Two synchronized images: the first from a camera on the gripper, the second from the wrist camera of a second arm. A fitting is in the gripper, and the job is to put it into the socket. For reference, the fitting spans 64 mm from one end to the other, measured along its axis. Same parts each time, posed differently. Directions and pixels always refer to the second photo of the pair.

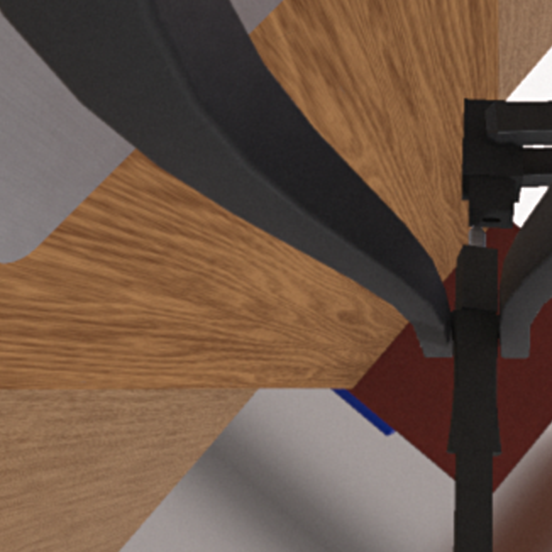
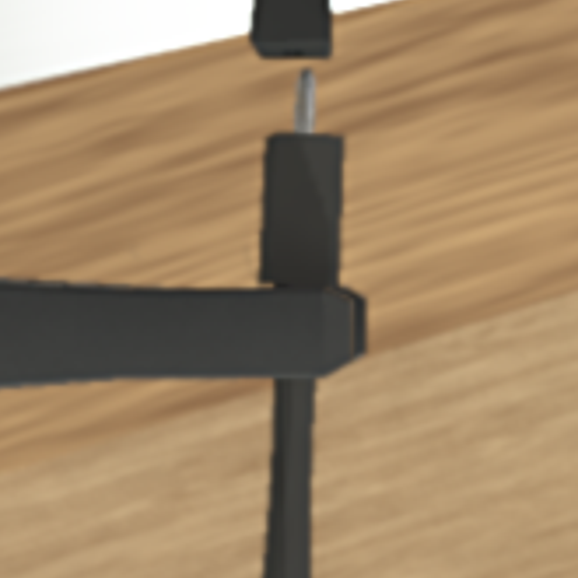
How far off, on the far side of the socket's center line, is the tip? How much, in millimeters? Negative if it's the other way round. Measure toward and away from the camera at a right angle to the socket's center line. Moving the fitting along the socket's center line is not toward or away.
2.6

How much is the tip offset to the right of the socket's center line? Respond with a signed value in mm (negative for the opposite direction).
1.2

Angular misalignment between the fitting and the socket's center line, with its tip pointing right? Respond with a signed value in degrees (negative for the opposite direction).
2

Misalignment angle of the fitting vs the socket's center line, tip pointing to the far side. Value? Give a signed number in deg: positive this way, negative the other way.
0
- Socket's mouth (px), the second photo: [292, 53]
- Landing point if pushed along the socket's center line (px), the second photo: [306, 57]
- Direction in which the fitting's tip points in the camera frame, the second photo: [0.03, -0.97, 0.25]

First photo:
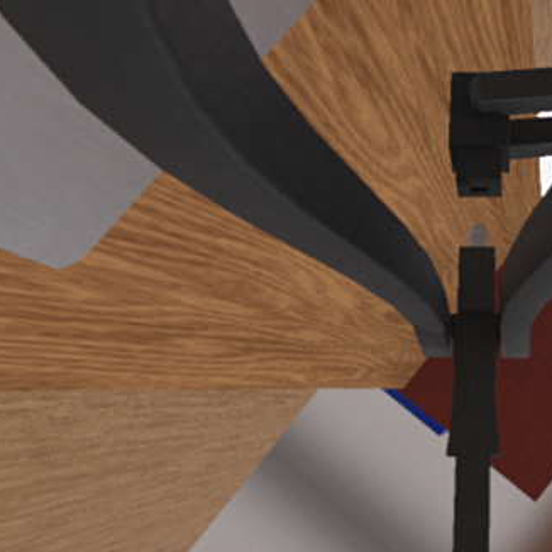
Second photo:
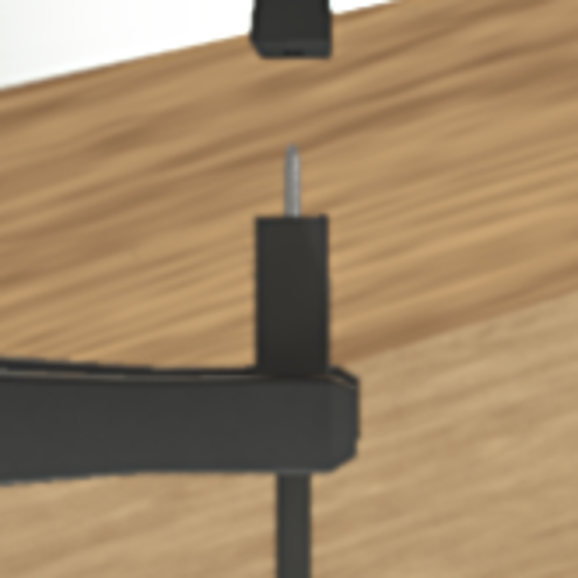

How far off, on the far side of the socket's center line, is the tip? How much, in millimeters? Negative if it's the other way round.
0.0

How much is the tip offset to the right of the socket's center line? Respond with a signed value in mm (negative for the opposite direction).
0.0

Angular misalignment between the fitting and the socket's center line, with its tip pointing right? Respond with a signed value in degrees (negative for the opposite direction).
0

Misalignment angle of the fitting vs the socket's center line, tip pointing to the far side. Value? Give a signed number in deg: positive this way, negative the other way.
0
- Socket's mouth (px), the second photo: [292, 53]
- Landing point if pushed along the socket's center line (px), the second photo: [292, 53]
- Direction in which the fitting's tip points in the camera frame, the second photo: [-0.01, -0.97, 0.24]

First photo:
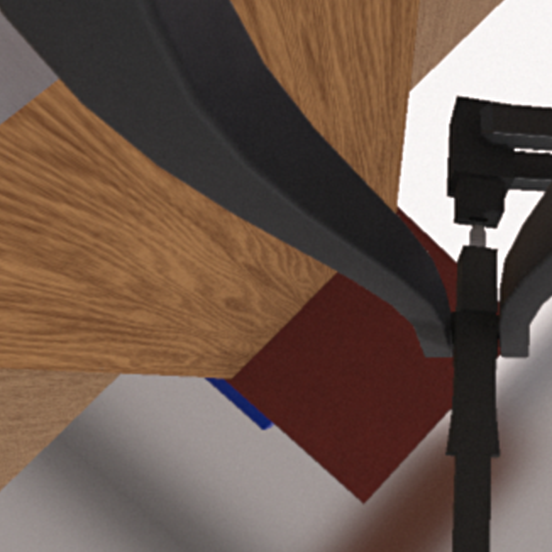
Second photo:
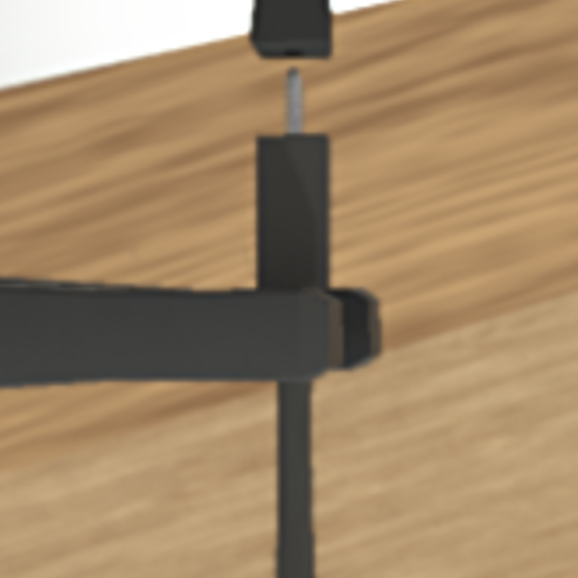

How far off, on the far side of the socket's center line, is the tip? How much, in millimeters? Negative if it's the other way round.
0.0

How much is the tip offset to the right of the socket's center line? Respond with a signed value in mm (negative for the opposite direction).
0.1

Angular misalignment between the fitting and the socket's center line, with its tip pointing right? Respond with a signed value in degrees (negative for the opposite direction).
0

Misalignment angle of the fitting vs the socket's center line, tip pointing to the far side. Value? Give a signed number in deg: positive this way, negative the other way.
0
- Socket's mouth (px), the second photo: [292, 53]
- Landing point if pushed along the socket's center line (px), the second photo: [293, 53]
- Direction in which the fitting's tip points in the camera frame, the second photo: [-0.01, -0.97, 0.24]
